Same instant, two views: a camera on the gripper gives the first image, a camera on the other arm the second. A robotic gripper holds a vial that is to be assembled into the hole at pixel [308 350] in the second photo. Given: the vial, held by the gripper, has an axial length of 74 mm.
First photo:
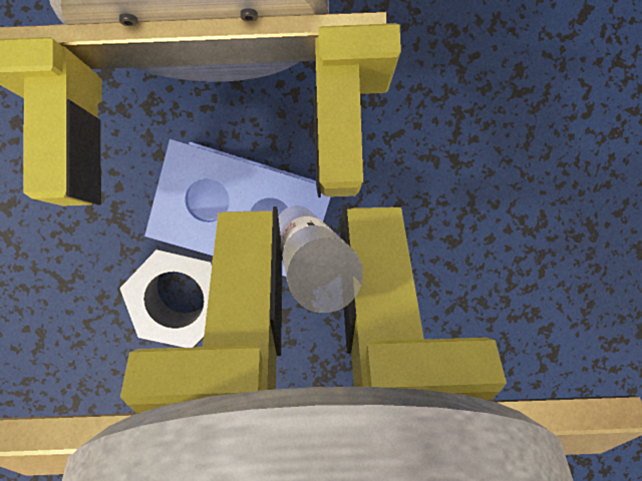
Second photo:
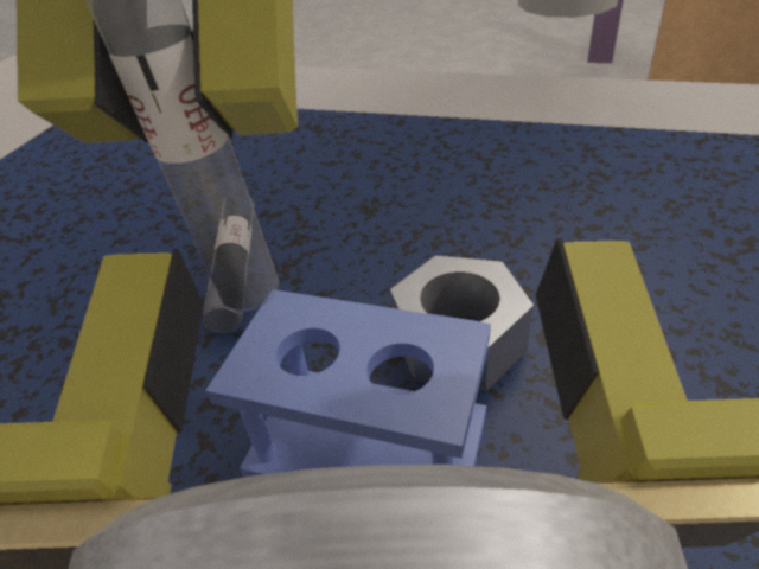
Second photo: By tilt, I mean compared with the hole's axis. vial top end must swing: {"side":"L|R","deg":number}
{"side":"R","deg":4}
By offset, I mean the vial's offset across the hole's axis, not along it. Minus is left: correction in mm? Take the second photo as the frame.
9.2 mm
